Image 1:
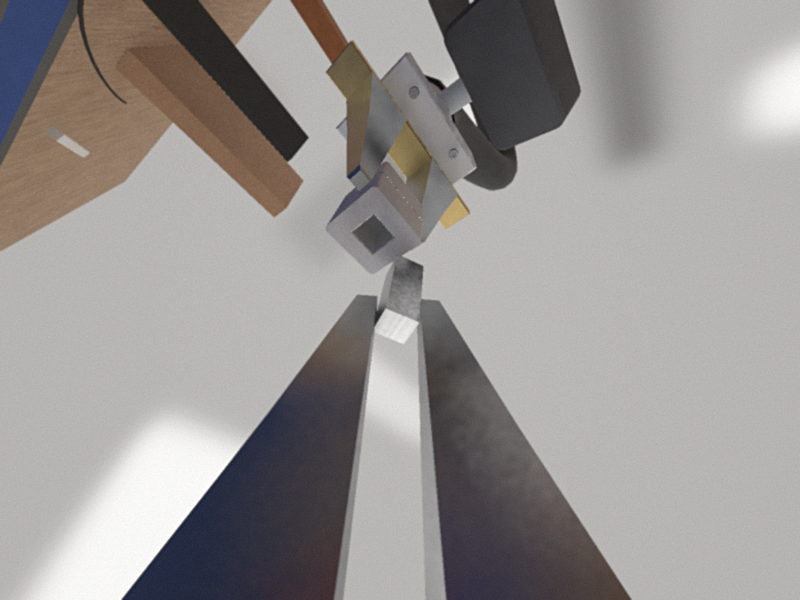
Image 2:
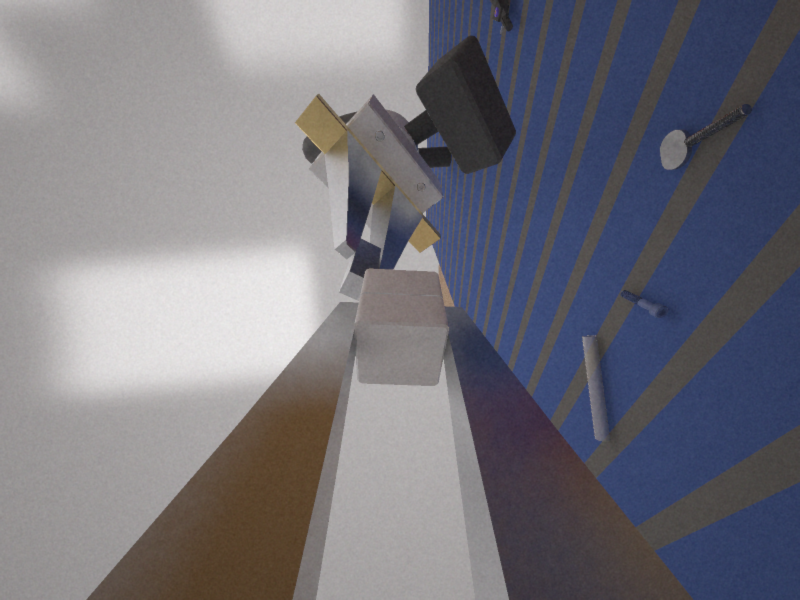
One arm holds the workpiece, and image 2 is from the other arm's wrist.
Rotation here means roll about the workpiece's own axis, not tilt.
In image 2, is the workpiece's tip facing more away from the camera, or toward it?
toward

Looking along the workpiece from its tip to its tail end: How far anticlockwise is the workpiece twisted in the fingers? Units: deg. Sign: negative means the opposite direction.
20

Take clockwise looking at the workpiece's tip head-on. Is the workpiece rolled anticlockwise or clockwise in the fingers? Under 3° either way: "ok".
anticlockwise
